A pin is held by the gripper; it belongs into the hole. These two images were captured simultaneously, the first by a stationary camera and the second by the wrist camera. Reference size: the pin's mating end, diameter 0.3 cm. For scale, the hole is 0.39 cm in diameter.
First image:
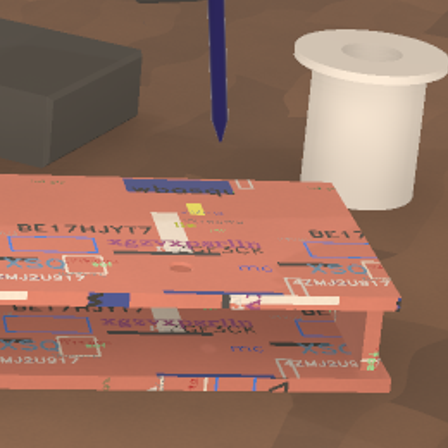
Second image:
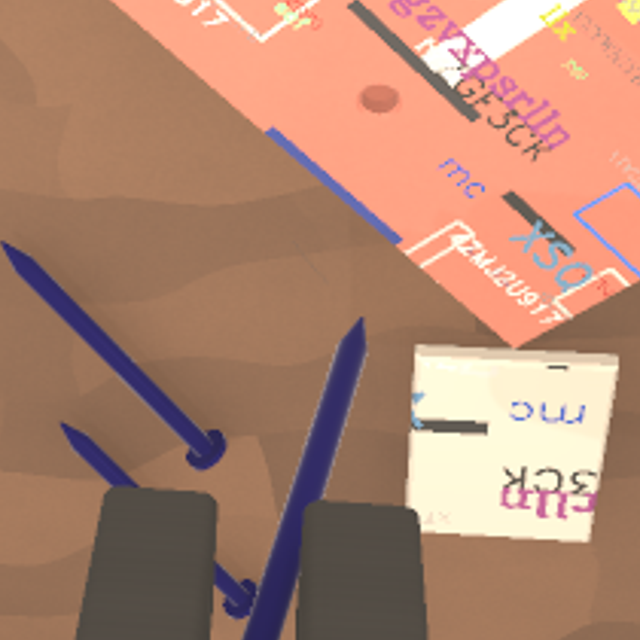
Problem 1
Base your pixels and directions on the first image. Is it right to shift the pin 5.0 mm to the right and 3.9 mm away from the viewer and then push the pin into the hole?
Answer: Not yet. That move goes the wrong way. Swing the pin's tail end 6° to the right and 8° away from the viewer, pivoting on its tip. Move the pin 5.0 mm to the left and 3.9 mm away from the viewer. Then guide it straight in.
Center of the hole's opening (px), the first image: (180, 266)
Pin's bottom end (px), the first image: (220, 141)
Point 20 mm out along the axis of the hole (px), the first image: (190, 163)
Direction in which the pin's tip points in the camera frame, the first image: [0.04, 0.89, 0.45]
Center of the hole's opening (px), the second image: (379, 102)
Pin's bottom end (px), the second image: (362, 318)
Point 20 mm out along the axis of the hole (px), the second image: (373, 228)
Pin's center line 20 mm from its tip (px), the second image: (313, 471)
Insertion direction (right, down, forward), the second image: [0.10, -0.64, 0.76]
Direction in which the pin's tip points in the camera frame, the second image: [0.28, -0.60, 0.75]
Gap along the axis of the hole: 26.0 mm
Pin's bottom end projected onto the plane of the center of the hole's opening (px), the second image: (370, 147)
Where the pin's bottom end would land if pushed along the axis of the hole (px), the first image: (207, 277)
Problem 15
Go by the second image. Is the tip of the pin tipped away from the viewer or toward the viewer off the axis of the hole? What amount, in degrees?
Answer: 1° away
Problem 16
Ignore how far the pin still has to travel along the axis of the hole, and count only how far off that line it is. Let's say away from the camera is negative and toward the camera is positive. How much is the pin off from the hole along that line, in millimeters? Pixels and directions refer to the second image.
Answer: -6.3 mm
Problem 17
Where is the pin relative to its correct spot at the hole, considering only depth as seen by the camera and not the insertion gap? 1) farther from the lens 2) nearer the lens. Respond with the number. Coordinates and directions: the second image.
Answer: 1
